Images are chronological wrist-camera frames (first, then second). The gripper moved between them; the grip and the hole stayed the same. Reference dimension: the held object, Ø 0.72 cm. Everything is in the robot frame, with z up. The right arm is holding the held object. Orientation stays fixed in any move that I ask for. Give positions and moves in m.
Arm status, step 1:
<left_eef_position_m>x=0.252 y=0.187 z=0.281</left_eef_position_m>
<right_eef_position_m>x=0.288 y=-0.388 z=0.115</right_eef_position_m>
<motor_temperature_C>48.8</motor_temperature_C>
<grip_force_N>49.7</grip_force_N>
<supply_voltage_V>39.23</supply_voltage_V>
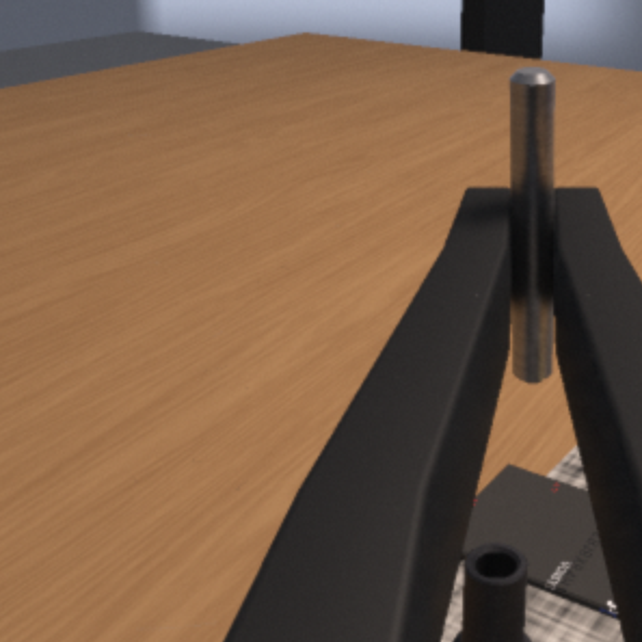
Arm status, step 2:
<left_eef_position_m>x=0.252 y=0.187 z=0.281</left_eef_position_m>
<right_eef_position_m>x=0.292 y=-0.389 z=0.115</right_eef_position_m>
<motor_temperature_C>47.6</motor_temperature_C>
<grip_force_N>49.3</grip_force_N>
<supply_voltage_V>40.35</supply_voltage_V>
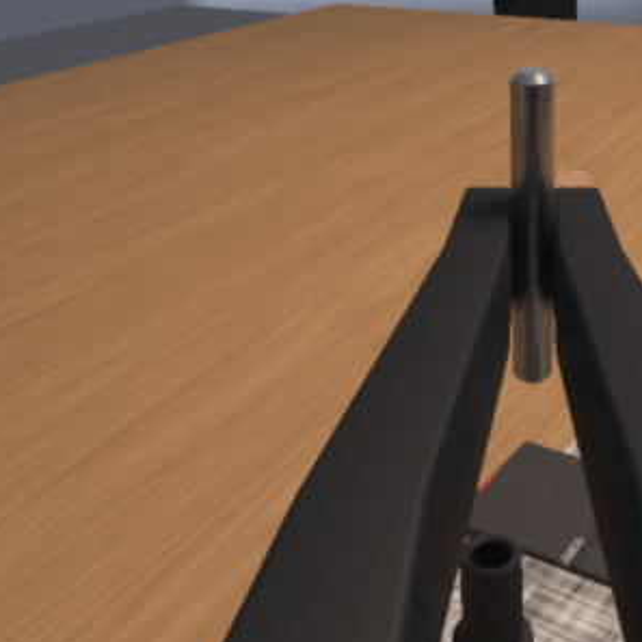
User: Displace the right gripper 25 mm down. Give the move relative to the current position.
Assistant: x=0.000 y=0.000 z=-0.025
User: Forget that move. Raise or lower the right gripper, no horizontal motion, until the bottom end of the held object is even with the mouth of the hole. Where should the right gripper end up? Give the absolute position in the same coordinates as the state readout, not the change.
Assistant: x=0.292 y=-0.389 z=0.078
